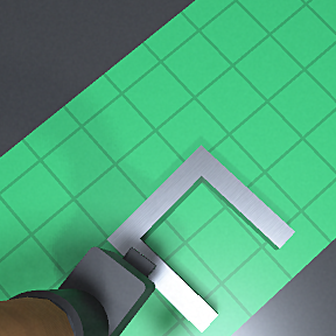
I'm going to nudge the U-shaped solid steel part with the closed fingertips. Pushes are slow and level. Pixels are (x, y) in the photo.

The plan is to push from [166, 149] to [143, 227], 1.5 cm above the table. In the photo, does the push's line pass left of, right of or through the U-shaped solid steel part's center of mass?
Left of it

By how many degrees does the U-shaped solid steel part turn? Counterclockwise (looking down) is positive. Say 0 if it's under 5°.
12
